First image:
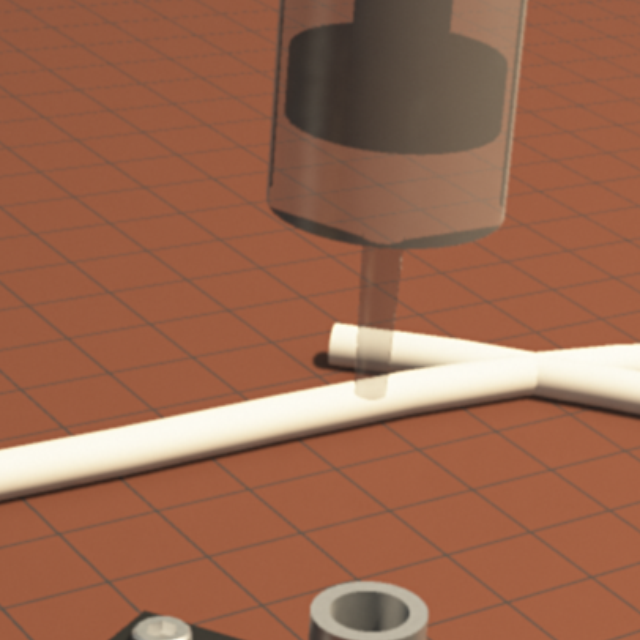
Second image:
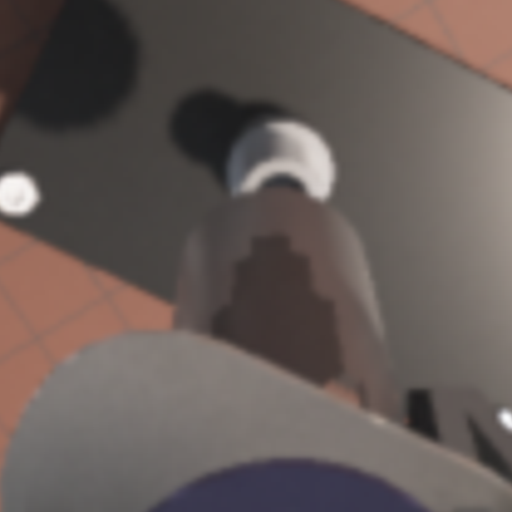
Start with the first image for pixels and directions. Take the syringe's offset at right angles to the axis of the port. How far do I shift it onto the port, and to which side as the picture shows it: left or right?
1.7 mm to the right
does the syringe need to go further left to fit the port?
no
